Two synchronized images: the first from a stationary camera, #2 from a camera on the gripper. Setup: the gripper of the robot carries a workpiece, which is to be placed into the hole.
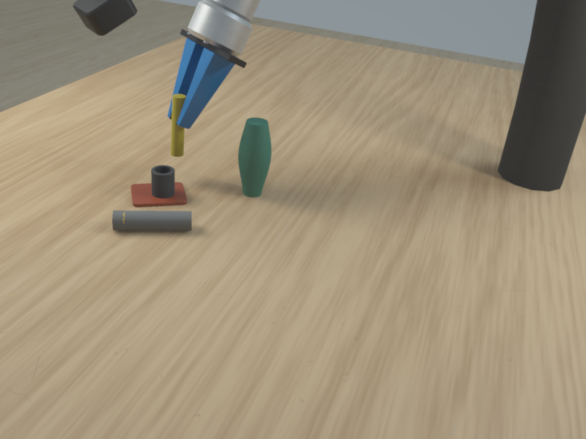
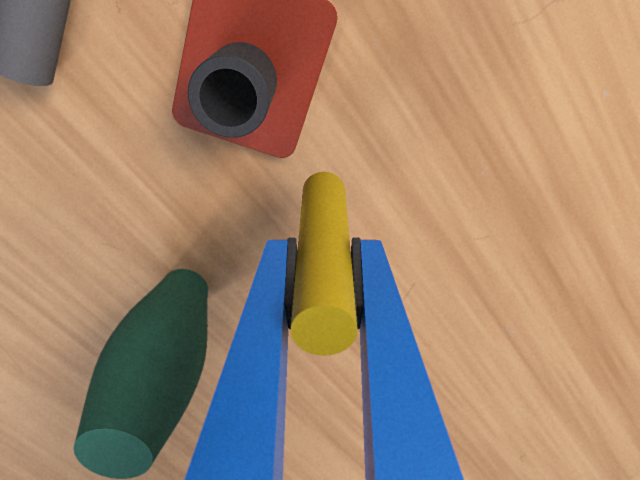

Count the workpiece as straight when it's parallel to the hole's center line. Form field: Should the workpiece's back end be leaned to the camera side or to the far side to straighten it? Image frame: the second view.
The back end should be leaned 2° to the camera side.
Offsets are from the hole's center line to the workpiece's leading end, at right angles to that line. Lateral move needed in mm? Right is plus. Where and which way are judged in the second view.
-34.3 mm
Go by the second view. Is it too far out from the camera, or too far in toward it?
Too far out from the camera, 19.9 mm.
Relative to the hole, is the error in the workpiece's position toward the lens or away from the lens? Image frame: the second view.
Away from the lens
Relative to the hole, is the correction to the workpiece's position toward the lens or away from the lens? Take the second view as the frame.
Toward the lens
